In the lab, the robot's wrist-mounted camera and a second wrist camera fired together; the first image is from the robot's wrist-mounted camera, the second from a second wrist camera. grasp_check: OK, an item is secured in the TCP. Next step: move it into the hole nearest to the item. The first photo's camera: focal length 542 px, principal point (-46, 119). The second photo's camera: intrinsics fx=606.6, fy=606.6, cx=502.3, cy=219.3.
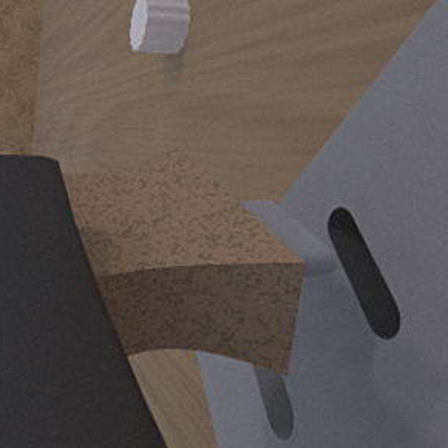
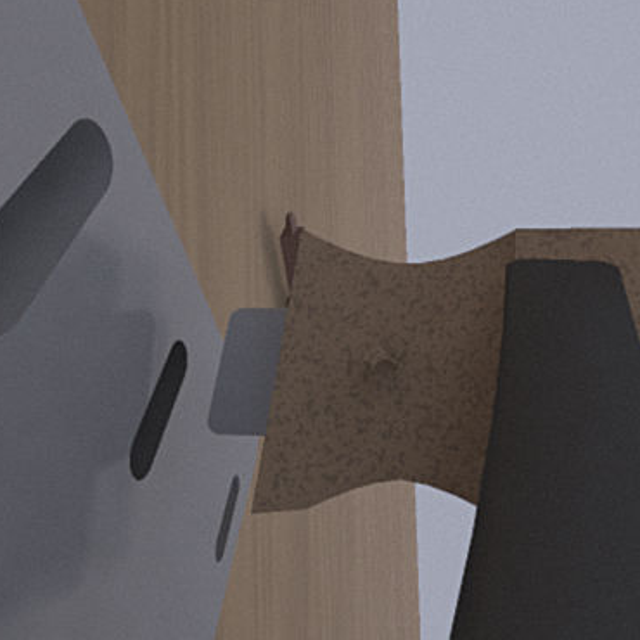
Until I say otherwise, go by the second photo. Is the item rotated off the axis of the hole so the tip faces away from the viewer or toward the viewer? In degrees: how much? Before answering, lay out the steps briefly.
If it were straight, the item would be seen about 70° from end-on
It's seen about 61° from end-on
Its rear end leans 70 - 61 = 9° toward the viewer, so its tip points away from the viewer
Final answer: away, 9°
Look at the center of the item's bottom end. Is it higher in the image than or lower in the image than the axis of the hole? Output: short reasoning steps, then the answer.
Tip at (225, 368), hole at (161, 404)
Gap along the axis ≈ 7.3 mm
Pushed straight in, it lands at (174, 371)
Its miss has a component of 32.6 px toward the top of the picture
Scale that way ≈ 7.25 px/mm
Offset = 32.6 / 7.25 = 4.5 mm
Final answer: higher
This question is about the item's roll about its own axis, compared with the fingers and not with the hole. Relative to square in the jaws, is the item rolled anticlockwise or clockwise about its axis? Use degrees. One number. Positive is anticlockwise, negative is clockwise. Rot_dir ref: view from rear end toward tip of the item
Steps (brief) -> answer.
Across its tip, its midline runs from (212, 430) to (237, 311)
Square in the fingers, that would run from (200, 422) to (247, 321)
So it's rolled about 24° anticlockwise
Final answer: 24
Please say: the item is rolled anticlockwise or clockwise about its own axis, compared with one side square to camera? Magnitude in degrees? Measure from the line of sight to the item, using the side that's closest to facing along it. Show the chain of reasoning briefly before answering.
Across its tip, its midline runs from (212, 430) to (237, 311)
Square to the camera, that would run from (217, 430) to (233, 309)
So it's rolled about 9° clockwise
Final answer: clockwise, 9°
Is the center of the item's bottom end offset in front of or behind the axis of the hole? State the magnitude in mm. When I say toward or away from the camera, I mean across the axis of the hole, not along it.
behind, 3.1 mm
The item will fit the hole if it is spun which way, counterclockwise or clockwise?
clockwise
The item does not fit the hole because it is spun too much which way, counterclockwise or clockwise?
counterclockwise
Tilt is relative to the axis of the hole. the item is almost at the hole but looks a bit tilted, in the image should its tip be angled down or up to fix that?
its tip should be angled down.
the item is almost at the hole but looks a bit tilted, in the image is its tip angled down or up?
its tip is angled up.
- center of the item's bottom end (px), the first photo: (297, 233)
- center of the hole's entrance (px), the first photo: (360, 268)
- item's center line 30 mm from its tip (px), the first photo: (110, 251)
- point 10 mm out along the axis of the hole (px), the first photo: (292, 262)
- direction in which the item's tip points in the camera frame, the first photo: [1.00, -0.09, 0.00]
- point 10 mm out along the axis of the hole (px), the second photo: (235, 400)
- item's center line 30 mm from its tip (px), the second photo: (426, 372)
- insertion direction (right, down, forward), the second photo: [-1.00, 0.04, -0.08]
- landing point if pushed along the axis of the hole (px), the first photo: (344, 237)
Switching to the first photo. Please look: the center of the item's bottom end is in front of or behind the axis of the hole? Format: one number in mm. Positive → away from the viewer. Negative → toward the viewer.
3.1
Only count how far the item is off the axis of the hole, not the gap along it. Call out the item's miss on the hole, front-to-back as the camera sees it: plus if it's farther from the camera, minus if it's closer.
+3.1 mm
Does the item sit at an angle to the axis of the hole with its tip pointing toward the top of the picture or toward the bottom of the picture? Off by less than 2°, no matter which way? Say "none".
up
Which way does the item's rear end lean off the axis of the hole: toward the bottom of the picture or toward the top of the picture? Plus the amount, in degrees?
down, 10°
